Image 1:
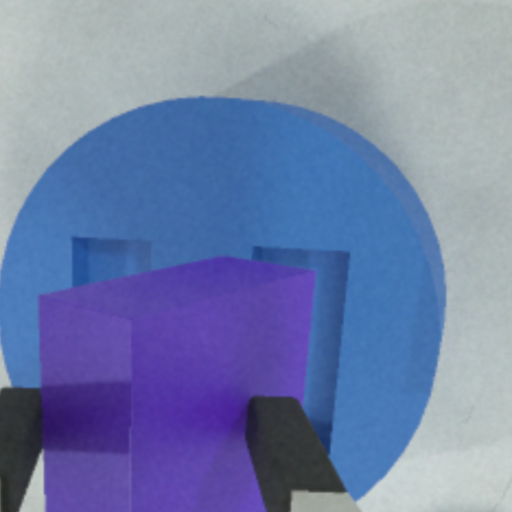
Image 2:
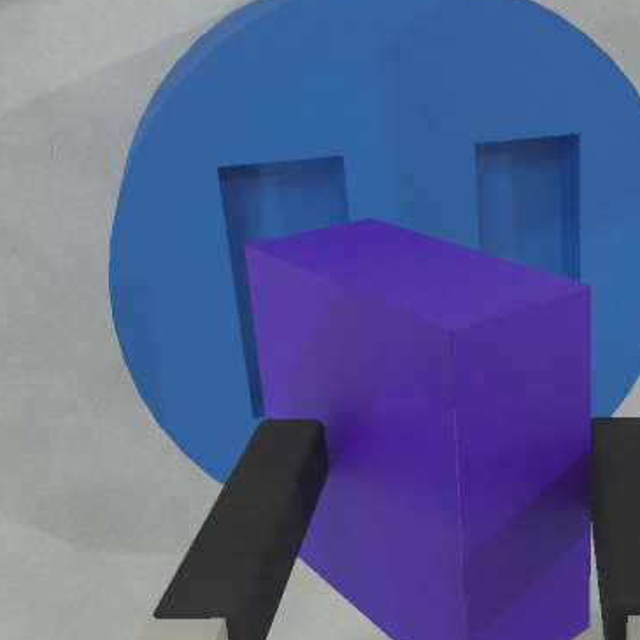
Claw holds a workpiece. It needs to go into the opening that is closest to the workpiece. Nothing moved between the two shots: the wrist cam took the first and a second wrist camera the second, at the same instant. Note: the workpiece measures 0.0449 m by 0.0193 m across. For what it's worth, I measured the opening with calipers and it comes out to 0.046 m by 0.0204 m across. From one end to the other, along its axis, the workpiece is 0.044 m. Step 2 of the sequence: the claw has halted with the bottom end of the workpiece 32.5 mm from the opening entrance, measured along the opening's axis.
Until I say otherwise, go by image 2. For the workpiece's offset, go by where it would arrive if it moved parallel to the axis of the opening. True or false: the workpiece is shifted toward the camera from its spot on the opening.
False

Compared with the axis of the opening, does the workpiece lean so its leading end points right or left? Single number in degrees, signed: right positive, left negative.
-21

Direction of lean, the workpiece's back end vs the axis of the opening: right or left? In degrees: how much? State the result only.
right, 21 degrees

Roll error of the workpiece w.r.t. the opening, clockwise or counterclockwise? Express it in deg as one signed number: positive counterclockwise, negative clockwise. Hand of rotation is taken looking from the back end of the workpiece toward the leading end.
-1

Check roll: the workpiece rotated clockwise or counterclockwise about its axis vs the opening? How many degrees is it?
clockwise, 1 degree
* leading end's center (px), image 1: (258, 383)
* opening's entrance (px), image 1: (292, 353)
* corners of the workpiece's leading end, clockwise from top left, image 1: (223, 255), (316, 270), (293, 508), (211, 475)
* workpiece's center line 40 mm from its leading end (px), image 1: (103, 445)
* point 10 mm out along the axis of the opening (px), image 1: (282, 365)
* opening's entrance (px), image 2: (297, 291)
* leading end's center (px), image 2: (325, 380)
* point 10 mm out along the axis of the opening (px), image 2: (304, 310)
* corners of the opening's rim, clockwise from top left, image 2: (217, 167), (343, 155), (366, 398), (253, 418)
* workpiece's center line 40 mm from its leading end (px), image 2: (505, 485)
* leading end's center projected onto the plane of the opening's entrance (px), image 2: (297, 306)
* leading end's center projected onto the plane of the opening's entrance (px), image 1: (294, 340)

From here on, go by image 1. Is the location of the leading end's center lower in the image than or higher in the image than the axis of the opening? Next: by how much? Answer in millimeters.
higher, 2.8 mm

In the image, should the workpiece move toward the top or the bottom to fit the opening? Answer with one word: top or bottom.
bottom
